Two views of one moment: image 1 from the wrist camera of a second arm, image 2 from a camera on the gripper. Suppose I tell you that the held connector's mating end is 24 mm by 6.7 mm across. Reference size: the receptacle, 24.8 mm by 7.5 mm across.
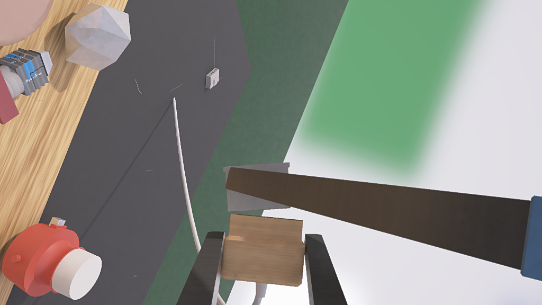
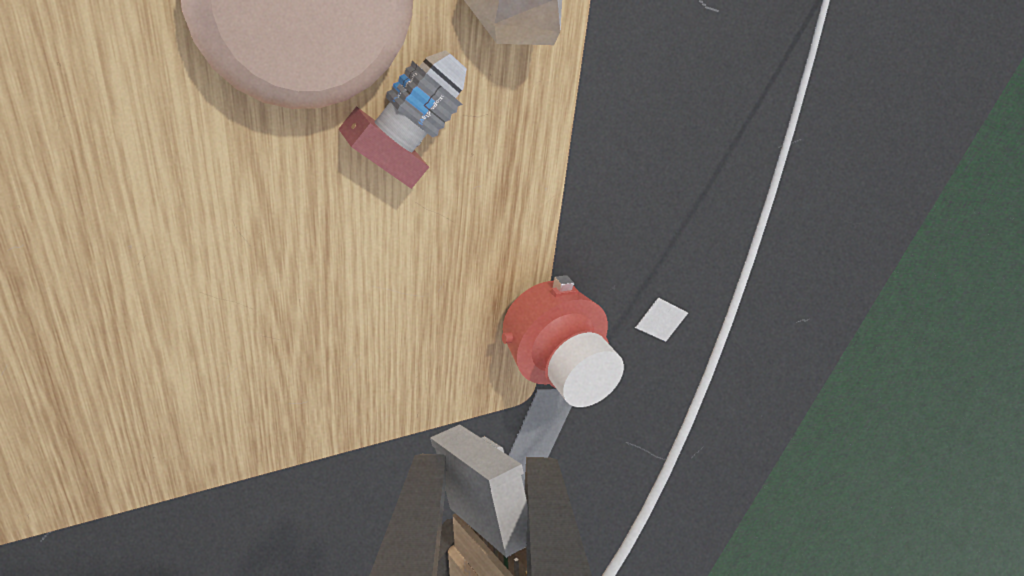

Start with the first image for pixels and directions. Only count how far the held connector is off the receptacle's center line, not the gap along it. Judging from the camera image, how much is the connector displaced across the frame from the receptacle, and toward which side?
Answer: 3.2 mm toward the left
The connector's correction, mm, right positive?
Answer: 3.2 mm
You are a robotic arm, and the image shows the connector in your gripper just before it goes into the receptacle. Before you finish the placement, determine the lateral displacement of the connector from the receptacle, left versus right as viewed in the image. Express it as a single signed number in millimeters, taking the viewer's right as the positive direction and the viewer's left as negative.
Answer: -3.2 mm
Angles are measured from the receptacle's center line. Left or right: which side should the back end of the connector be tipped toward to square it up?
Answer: Right
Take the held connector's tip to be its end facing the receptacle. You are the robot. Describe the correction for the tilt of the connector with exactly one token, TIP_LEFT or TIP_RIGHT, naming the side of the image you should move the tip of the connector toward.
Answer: TIP_LEFT
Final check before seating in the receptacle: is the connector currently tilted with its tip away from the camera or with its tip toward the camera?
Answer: It is tilted with its tip 4.9° away from the camera.
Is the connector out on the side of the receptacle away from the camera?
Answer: No
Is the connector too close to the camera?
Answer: Yes.
